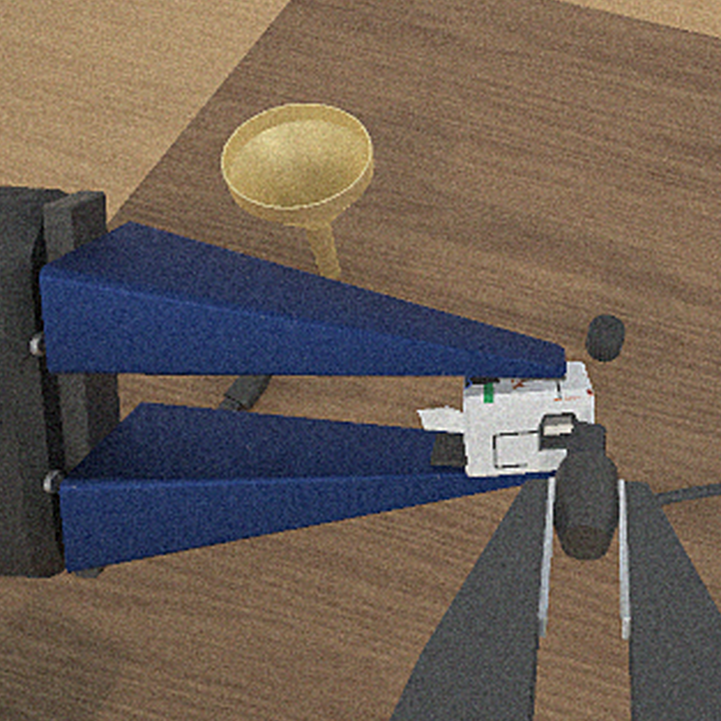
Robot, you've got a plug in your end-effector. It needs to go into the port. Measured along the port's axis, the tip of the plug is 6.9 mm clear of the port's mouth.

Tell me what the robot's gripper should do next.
Tilt the plug's tail end 11° to the right and 8° toward the viewer, pivoting on its leading end. Turn it 14° anticlockwise, as seen from its tail end. Shift the plug 6.2 mm to the left and 1.3 mm away from the viewer. Then slide it straight in.

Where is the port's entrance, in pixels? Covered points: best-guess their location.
(559, 431)

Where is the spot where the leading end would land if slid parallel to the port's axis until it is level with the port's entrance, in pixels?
(583, 419)

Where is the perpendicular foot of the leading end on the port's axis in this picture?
(562, 447)
